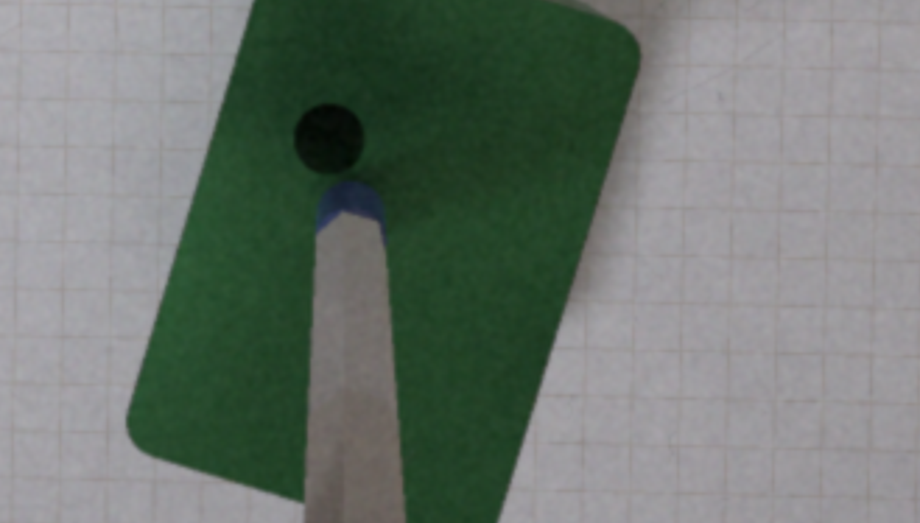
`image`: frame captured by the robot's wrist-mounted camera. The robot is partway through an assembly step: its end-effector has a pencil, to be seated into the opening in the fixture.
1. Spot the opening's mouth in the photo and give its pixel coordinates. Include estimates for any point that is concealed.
x=329, y=139
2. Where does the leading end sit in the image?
x=350, y=210
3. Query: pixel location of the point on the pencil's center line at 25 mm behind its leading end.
x=352, y=303
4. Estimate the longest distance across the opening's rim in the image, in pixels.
72
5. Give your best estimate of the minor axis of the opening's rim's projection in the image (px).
71
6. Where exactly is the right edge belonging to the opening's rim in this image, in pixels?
x=365, y=138
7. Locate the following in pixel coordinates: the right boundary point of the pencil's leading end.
x=377, y=209
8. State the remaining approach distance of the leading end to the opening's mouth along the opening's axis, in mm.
Unclear from nearly end-on: probably 0 to 3 mm. A look from the side would settle it.
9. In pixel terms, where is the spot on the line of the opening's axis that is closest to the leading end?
x=329, y=140
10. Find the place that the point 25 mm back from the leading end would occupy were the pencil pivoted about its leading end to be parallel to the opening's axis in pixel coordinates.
x=353, y=272
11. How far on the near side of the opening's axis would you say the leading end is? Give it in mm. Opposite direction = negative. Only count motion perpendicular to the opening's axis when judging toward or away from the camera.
-10.7
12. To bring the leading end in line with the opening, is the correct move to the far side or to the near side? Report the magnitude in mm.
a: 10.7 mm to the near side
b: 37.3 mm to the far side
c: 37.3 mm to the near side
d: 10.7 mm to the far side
a
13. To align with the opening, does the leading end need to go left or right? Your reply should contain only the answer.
left
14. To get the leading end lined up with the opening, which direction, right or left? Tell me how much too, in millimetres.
3.1 mm left
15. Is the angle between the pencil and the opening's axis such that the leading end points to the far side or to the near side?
near side
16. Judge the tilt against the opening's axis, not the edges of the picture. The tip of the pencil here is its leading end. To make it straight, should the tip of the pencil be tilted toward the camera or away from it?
The tip should be tilted 10° away from the camera.
